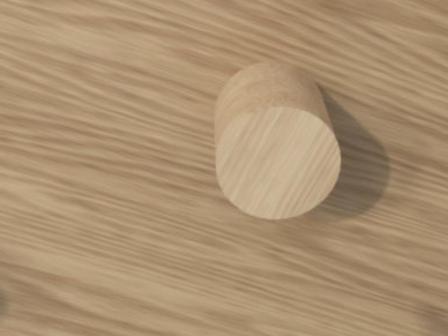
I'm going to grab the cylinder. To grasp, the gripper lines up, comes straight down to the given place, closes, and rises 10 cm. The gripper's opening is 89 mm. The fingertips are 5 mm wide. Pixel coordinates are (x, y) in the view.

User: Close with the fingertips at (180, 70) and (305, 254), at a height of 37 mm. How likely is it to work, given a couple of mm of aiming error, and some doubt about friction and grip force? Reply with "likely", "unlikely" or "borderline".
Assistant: borderline
